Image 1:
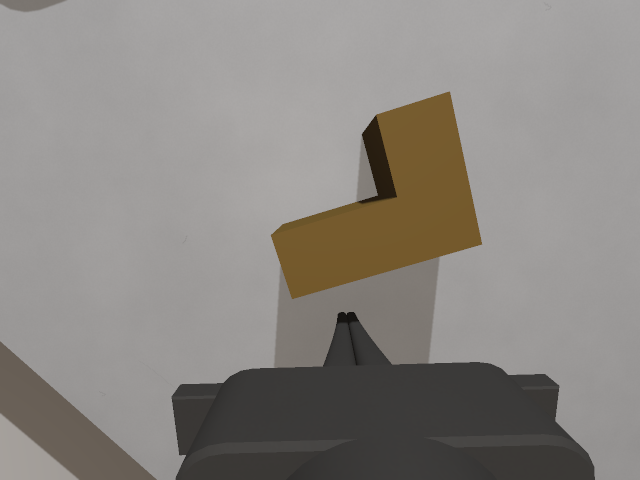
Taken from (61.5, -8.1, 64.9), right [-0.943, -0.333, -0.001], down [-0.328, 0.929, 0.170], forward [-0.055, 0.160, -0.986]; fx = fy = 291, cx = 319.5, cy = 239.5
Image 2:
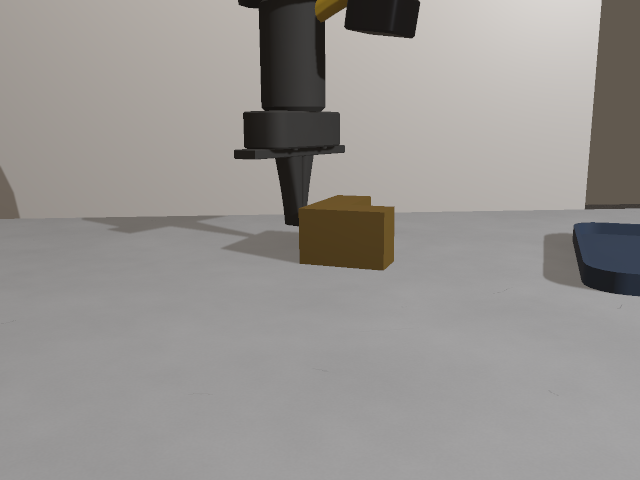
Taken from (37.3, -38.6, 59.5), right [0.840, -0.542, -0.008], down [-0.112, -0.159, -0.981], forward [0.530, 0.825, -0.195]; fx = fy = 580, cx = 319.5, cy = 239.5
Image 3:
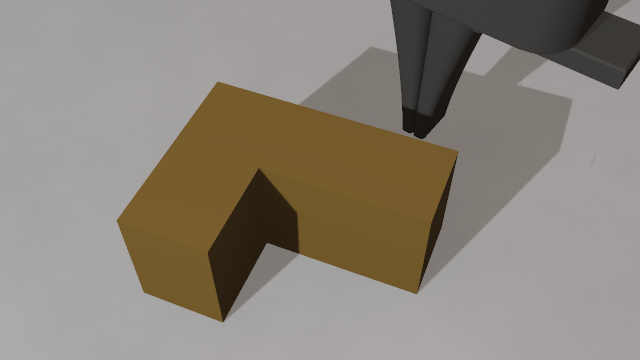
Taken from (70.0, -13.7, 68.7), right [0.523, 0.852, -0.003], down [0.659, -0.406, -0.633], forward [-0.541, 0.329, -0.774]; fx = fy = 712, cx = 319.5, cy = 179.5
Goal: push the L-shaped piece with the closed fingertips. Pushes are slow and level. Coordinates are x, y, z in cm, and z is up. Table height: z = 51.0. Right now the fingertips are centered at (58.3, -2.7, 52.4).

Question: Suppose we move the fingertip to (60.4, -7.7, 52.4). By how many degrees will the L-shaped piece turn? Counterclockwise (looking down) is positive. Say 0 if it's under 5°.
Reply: -36
